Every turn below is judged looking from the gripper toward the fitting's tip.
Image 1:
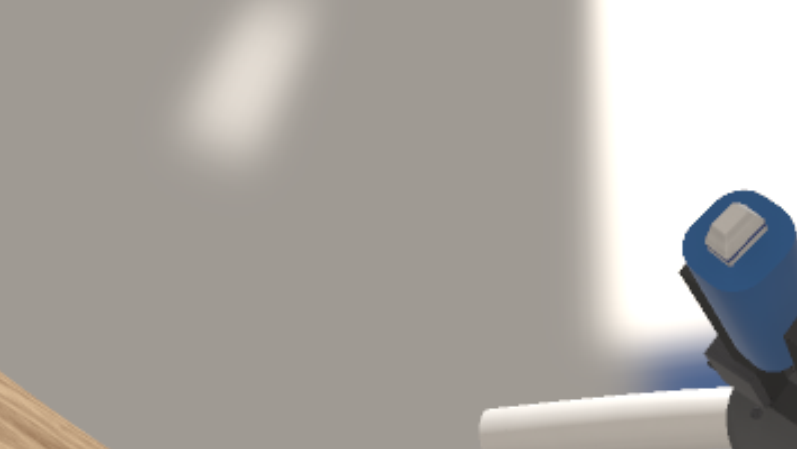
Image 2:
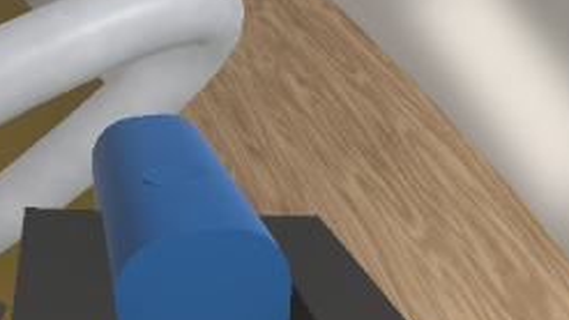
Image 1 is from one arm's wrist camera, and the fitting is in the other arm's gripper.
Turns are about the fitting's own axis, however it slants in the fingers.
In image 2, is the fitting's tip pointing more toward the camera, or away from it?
away
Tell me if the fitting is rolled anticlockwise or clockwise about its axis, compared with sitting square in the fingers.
anticlockwise
